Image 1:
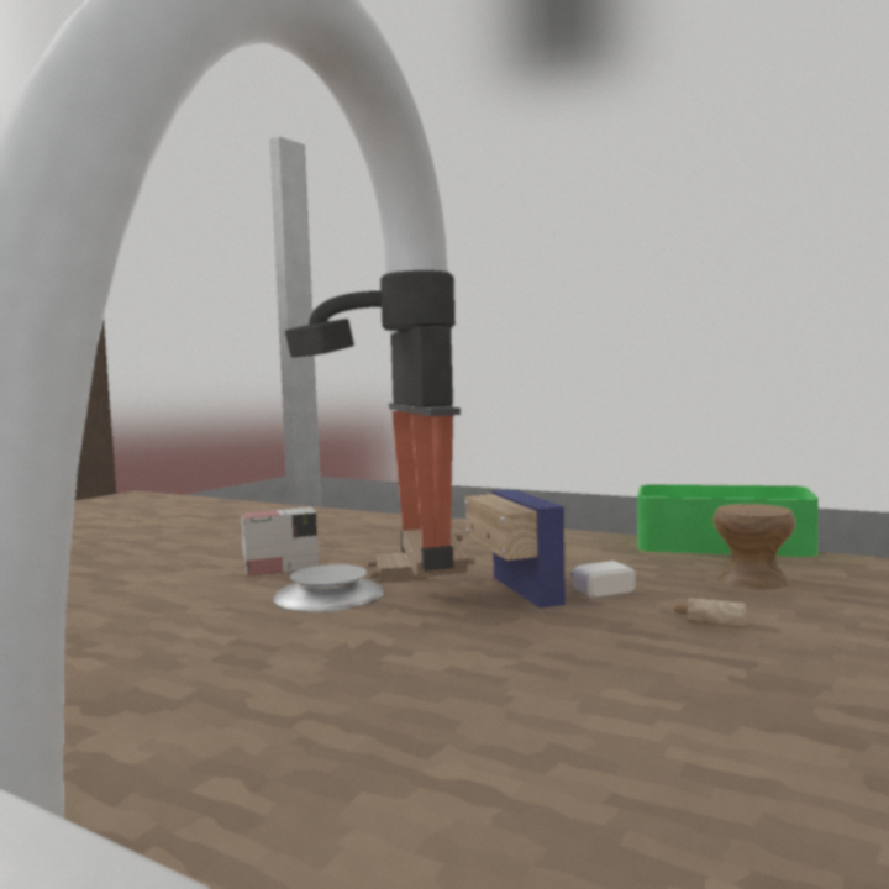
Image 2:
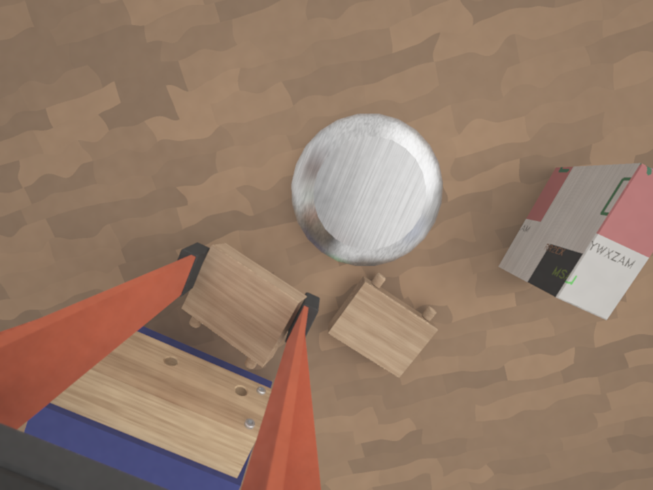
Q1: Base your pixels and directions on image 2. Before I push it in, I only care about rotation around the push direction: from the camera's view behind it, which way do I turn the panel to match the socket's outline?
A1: Counterclockwise
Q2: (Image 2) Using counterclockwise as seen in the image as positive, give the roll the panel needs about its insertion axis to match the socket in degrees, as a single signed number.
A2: 16
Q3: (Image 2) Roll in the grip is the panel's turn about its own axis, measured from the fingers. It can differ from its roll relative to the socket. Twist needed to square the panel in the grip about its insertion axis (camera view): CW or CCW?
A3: CCW
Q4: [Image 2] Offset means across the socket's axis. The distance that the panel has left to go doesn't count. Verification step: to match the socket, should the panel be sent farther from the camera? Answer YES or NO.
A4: NO
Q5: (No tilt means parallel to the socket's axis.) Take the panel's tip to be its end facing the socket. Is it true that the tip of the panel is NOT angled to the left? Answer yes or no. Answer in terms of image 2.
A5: no
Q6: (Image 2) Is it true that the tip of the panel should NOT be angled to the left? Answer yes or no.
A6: yes
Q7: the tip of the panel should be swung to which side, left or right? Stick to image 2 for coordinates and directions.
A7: right
